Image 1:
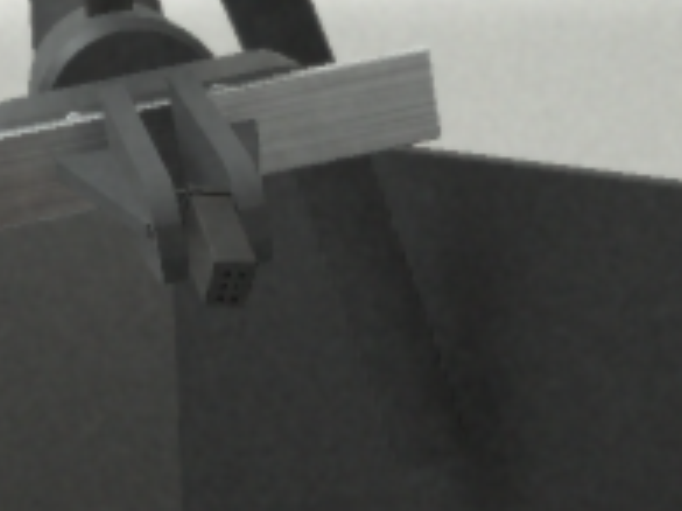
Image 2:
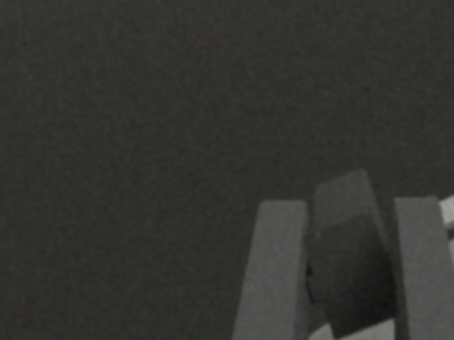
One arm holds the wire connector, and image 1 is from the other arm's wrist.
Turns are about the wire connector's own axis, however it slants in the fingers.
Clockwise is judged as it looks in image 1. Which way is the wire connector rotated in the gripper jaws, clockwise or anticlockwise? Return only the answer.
Clockwise
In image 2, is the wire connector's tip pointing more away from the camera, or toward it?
Away
